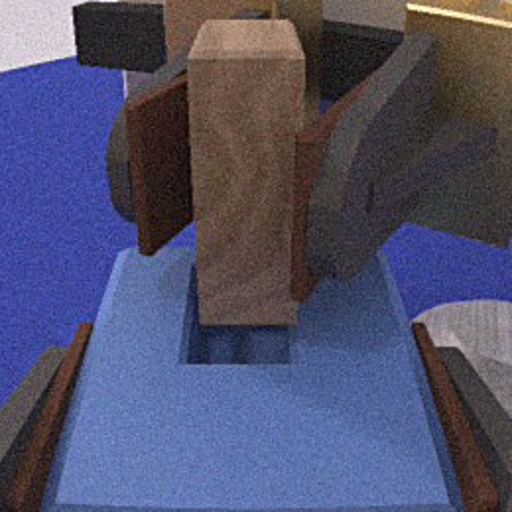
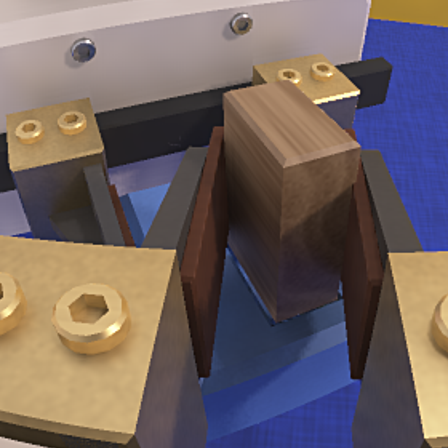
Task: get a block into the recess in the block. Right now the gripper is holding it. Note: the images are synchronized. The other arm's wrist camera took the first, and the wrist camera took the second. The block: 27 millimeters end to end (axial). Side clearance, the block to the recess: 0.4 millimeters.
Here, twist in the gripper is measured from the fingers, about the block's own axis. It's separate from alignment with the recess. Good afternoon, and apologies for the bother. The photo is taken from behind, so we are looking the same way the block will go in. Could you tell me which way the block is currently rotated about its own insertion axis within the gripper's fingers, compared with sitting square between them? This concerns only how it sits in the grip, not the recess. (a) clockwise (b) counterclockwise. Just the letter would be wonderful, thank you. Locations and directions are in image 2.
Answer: b
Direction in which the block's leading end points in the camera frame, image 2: [-0.04, 0.86, 0.50]
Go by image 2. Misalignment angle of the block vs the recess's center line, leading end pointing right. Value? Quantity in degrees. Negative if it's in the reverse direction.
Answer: -0.4
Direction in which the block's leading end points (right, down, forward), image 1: [0.00, 0.82, 0.57]
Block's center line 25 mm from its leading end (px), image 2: (287, 125)
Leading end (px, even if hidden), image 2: (279, 273)
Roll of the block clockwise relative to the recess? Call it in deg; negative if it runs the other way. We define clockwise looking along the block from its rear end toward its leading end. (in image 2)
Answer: 0.0
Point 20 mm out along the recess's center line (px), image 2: (282, 159)
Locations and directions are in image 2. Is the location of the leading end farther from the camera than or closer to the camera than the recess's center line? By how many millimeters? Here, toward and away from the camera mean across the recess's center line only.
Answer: Closer, 2.4 mm
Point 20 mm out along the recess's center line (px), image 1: (237, 125)
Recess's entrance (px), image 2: (278, 268)
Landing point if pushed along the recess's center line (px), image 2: (279, 280)
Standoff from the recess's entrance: 1.6 mm
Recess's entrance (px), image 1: (239, 307)
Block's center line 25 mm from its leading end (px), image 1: (246, 49)
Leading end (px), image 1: (248, 282)
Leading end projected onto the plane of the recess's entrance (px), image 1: (248, 295)
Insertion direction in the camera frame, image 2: [-0.03, 0.87, 0.50]
